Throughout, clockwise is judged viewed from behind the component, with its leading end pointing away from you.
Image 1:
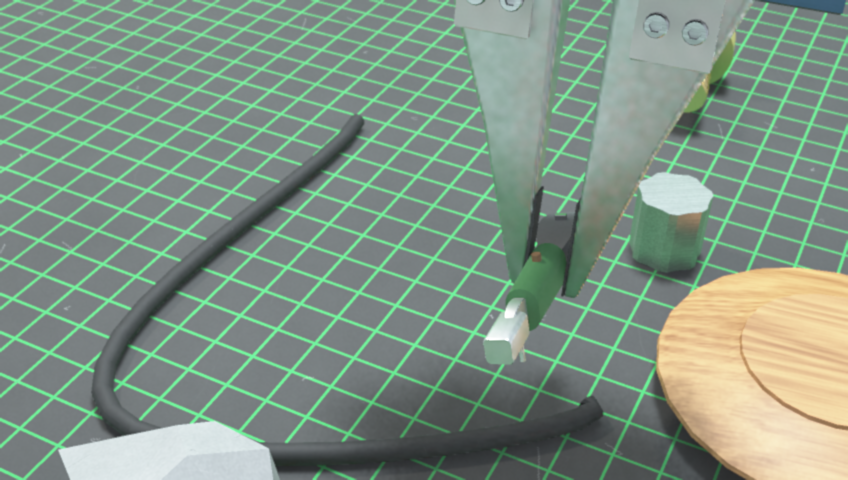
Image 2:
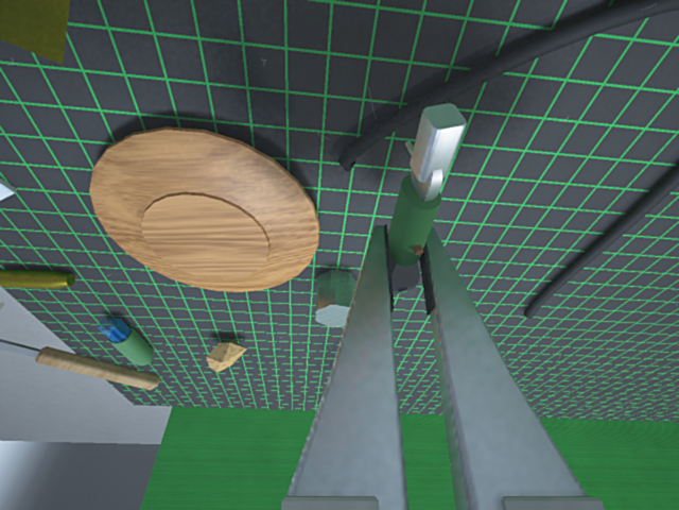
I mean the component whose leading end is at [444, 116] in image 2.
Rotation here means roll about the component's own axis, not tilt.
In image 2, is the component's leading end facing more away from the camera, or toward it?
toward

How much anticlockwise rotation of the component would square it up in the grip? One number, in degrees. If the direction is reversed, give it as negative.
15.1
